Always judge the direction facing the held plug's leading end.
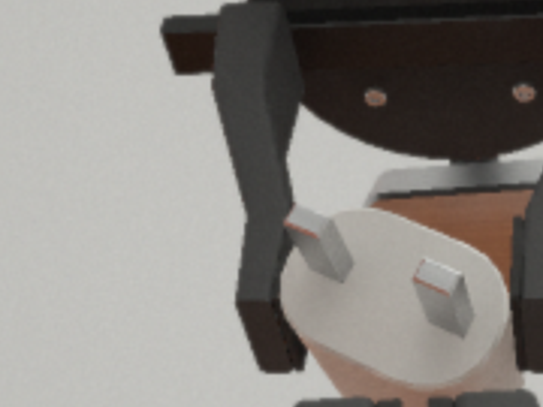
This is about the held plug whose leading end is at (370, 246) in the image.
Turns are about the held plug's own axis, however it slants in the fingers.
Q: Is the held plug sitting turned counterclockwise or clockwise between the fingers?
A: clockwise
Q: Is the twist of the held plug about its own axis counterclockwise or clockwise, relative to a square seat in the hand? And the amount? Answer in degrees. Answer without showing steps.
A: 25.0° clockwise
